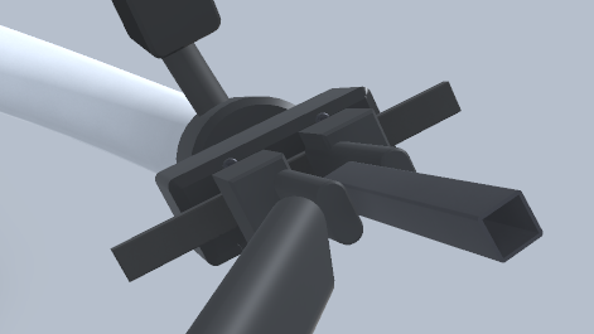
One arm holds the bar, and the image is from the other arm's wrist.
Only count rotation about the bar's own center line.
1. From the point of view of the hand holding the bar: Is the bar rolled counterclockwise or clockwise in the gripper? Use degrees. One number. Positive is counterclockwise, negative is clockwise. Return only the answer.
-5
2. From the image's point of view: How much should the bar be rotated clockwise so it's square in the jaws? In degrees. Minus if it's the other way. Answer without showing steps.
5
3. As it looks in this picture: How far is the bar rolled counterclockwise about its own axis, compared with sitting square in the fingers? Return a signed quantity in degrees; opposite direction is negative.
5
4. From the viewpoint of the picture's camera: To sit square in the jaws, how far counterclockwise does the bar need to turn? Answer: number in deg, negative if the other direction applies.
-5
